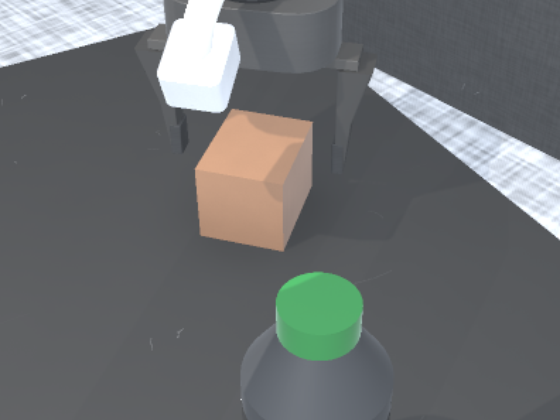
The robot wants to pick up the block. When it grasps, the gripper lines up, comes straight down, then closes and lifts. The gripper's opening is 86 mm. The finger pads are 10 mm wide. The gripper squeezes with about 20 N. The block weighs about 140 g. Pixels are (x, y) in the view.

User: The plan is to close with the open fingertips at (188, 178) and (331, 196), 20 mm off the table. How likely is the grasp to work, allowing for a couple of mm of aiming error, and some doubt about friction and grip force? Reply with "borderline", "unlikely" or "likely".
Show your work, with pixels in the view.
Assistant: Way in: clear.
The fingers overlap it by 28 mm from their tips.
Width at the pads: 50 mm
Once gripped, the pads press on it head-on.
Weight: about 140 g
Center of mass: (256, 178), 3 mm horizontally from the middle of where it's gripped
The pads can hold that.
Answer: likely
